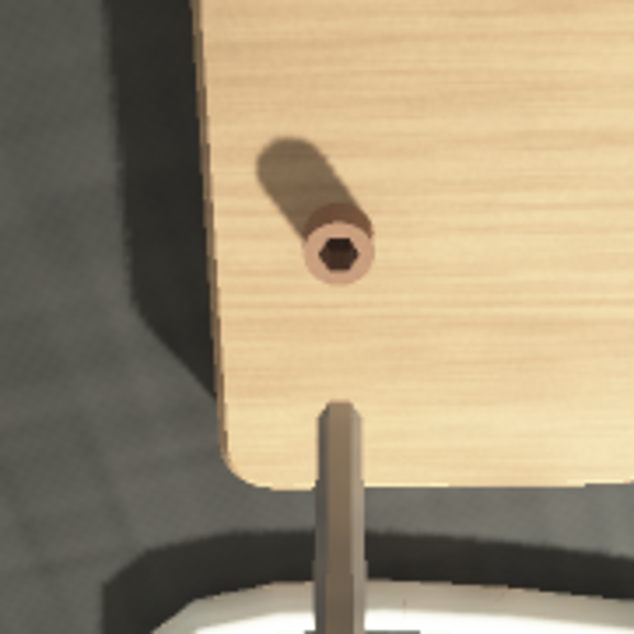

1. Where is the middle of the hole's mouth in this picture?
x=338, y=254

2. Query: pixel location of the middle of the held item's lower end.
x=339, y=416

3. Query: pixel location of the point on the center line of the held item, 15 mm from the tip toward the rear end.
x=339, y=520

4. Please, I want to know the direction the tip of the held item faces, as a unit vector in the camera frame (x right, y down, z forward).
[0.00, -0.50, 0.87]

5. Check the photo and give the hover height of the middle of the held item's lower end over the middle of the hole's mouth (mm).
31

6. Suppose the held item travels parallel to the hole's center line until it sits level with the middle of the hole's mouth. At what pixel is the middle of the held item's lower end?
x=339, y=255

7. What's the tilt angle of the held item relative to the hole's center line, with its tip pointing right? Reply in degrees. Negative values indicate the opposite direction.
0

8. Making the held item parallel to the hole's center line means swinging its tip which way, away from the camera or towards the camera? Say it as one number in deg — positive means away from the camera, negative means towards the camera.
0

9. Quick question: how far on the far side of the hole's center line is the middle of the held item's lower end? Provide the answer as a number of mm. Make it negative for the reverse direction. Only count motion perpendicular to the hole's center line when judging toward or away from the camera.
0
